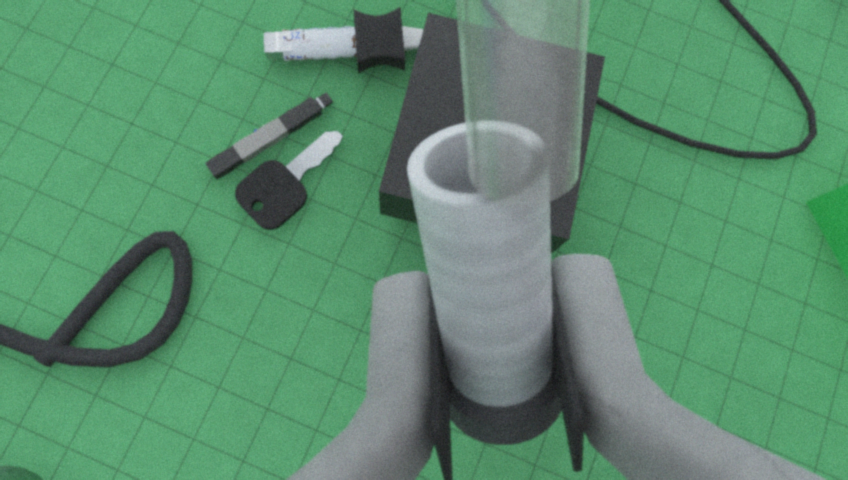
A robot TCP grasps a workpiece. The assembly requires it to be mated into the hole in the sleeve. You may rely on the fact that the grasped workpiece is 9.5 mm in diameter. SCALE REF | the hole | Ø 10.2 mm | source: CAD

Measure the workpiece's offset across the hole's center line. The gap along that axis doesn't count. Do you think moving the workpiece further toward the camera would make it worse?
Yes
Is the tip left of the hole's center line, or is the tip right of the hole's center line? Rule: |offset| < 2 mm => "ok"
Right
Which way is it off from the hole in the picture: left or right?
Right
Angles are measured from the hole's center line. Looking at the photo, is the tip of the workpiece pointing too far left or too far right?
It's pointing too far left.
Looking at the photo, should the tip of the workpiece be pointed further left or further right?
It should be pointed further right.
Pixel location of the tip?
(523, 171)
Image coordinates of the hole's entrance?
(476, 159)
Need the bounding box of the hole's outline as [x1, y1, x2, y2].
[423, 129, 531, 193]
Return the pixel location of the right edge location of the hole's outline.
(531, 154)
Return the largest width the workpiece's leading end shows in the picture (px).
108
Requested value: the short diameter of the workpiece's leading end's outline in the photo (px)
64
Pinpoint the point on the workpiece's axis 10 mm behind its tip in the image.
(522, 68)
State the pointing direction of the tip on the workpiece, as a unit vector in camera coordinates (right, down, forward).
[0.11, 0.74, 0.66]
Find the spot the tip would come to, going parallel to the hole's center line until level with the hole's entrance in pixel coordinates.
(523, 174)
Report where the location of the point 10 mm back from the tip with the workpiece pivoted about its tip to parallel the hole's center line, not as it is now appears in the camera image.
(517, 69)
